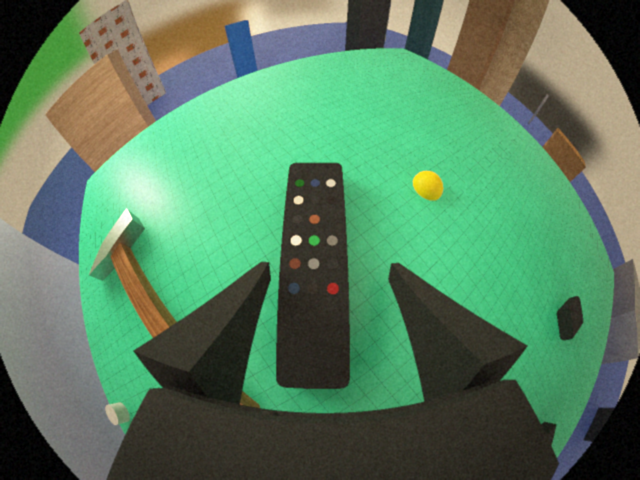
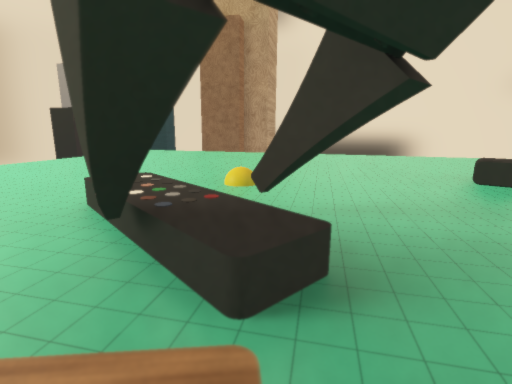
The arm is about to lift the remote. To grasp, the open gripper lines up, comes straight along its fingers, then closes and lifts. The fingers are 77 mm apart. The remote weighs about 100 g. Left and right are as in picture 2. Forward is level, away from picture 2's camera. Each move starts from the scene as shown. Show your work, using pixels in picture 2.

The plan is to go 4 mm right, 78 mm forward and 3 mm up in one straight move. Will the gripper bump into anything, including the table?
Path of the gripper's tip: (197, 193) to (222, 168)
Height above the table: 17 mm to 20 mm
After 9 mm, a finger hits the remote at (125, 200).
Answer: Yes

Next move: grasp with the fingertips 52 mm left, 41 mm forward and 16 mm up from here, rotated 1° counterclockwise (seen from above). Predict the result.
Open fingertips: (51, 156) and (181, 151)
Their height above the table: 34 mm
Way in: clear.
Between the pads: nothing. They close 16 mm short of it.
Answer: The fingers miss it, and close on air.
